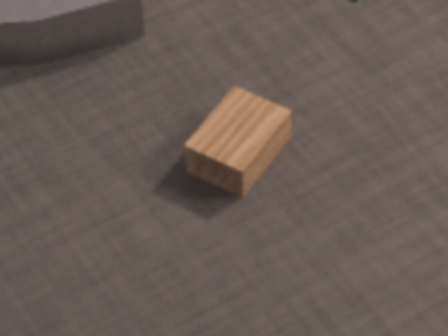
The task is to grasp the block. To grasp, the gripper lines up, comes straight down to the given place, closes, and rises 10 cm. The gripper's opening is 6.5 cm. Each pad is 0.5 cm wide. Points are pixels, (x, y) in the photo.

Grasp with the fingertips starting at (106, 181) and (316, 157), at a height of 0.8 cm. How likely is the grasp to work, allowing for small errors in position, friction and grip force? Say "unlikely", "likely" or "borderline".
unlikely
